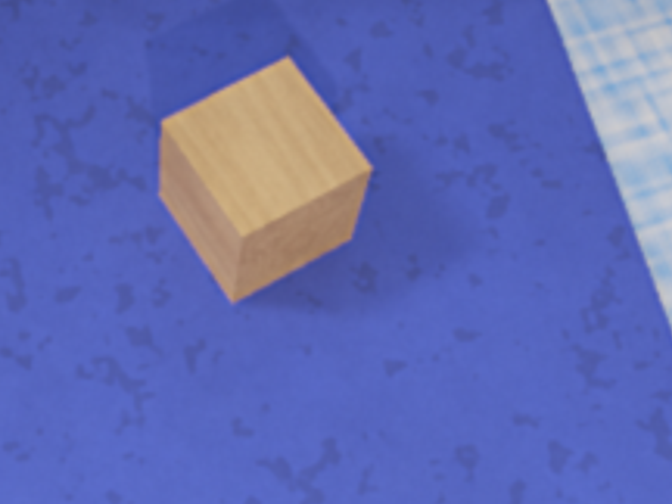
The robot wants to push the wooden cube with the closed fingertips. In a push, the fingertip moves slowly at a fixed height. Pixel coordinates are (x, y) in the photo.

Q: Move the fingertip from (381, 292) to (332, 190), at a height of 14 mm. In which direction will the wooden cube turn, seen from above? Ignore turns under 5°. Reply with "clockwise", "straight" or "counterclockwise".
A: counterclockwise
